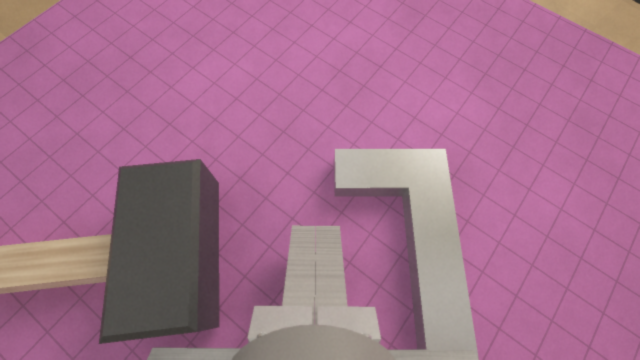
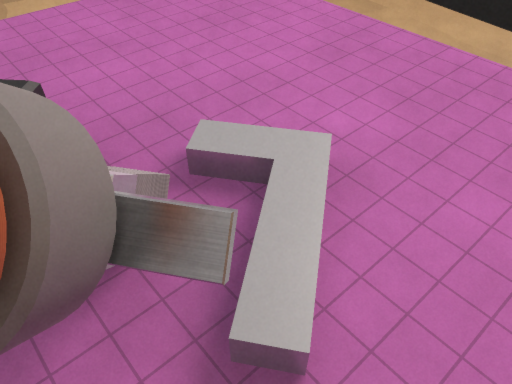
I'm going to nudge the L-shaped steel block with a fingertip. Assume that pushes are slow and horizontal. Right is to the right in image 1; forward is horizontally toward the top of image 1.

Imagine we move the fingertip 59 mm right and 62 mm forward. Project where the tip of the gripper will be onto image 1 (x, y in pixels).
(408, 146)

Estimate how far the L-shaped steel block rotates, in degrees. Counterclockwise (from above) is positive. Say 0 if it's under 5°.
-35
